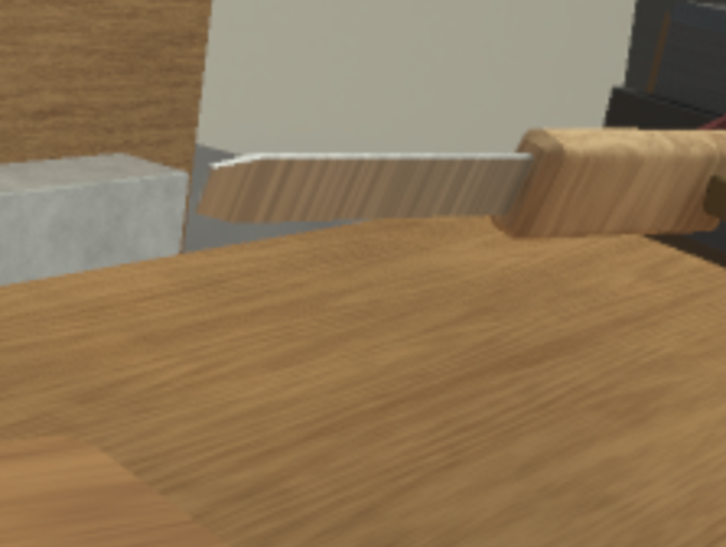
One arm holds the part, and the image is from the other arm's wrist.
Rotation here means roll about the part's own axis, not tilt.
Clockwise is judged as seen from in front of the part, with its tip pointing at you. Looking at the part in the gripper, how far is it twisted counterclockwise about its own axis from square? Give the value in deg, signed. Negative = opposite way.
-14

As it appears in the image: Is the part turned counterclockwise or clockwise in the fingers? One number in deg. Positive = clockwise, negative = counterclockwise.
14

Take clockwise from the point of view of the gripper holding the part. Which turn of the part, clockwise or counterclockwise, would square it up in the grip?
Clockwise

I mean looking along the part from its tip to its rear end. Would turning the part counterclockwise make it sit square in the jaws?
Yes
